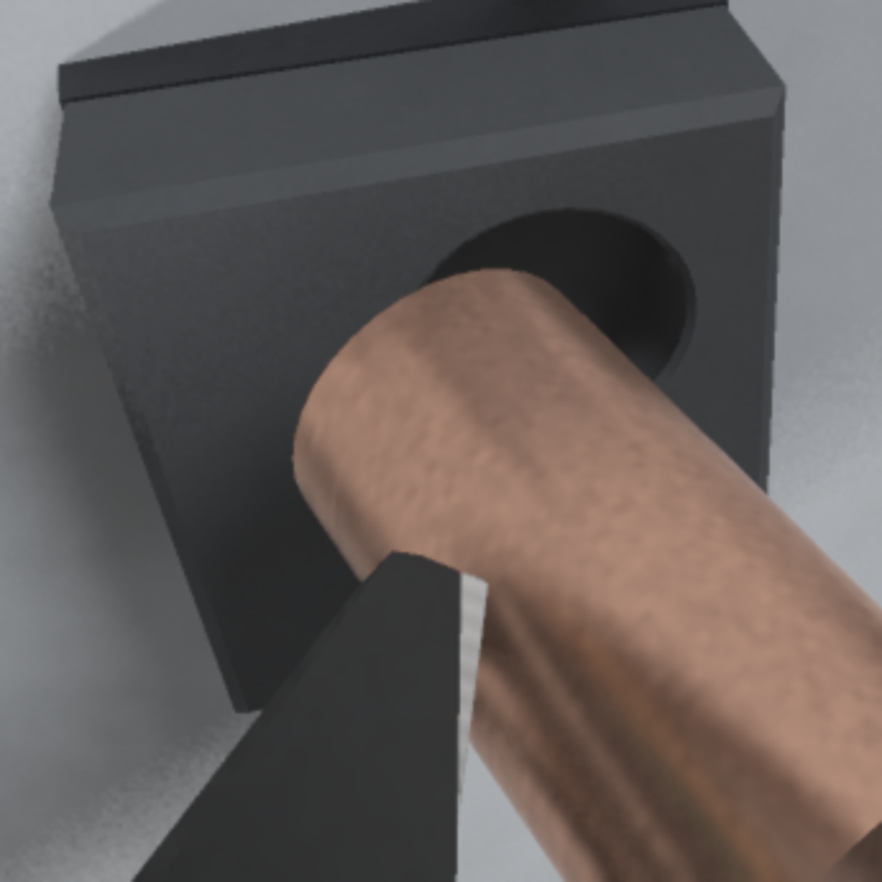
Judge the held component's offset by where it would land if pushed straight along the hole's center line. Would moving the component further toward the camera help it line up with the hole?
No

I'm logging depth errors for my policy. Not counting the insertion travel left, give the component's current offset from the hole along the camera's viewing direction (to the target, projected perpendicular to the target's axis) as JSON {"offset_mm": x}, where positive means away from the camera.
{"offset_mm": -11.2}

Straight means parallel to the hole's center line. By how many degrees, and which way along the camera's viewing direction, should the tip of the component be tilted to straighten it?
7° away from the camera

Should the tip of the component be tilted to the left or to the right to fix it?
The tip should be tilted to the right.

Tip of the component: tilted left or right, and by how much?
Left by 20°

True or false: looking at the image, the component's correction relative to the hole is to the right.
True
